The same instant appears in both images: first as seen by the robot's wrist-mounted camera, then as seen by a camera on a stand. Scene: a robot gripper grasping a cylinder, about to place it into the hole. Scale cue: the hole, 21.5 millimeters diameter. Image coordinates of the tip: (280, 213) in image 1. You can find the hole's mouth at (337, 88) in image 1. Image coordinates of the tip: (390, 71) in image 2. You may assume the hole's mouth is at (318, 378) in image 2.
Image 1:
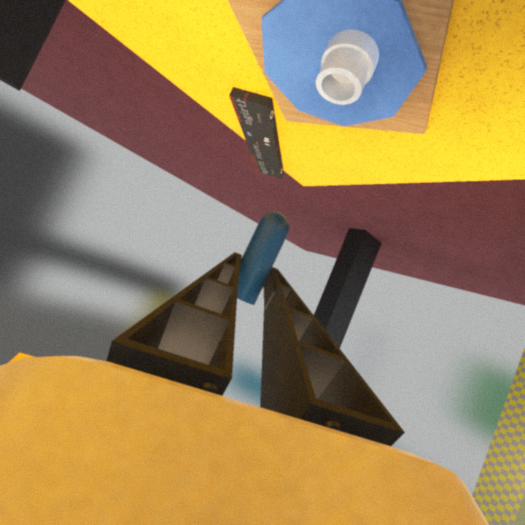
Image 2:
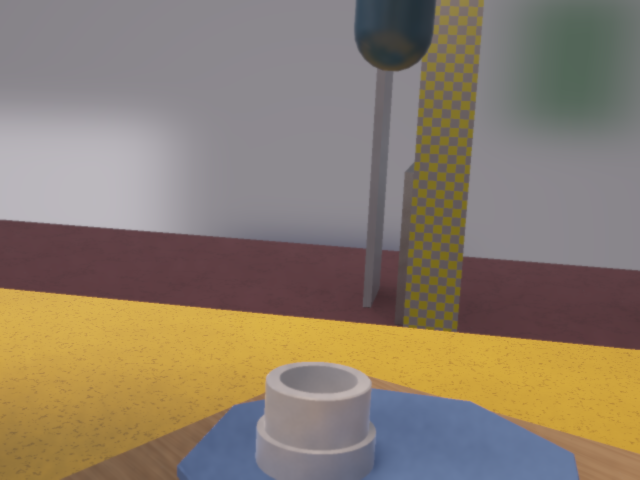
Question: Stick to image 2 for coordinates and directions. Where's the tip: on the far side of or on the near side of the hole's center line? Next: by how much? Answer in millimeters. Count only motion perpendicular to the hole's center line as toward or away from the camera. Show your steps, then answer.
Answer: Image 2: tip at (390, 71), hole at (318, 378)
Image 1: tip at (280, 213), hole at (337, 88)
Let g be the gap along the axis, d the offset away from image 2's camera, and s the offset to the right in image 2
s ≈ 14.3 mm
In image 2 it looks 79.6 mm out along the axis: 0.94 g + 0.35 d - 0.01 s = 79.6
In image 1 it looks -2.5 mm across the axis (right is positive): 0.86 d - 0.51 s = -2.5
Solving: g = 82.8 mm, d = 5.6 mm
Answer: far side, 5.6 mm

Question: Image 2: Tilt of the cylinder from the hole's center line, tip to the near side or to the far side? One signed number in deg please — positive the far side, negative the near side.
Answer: 2

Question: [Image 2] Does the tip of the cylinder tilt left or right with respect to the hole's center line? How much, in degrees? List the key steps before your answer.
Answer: Tip at (390, 71)
10 mm back along its center line: (393, 31)
If it were straight, that would be at (392, 31)
The difference has a component of 0.5 px right
At about 3.9 px/mm, that's 0.5 / 3.9 = 0.1 mm
Its tail end leans asin(0.1 / 10) = 1° that way, so its tip points left
Answer: left, 1 degree
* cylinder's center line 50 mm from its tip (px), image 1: (247, 283)
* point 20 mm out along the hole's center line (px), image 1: (325, 116)
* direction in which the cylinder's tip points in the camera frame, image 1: [0.43, -0.90, 0.07]
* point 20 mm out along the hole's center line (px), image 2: (322, 307)
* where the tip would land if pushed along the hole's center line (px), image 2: (371, 375)
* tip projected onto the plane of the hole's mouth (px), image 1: (327, 102)

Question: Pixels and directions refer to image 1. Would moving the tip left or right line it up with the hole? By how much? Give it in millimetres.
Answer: right, 2.4 mm
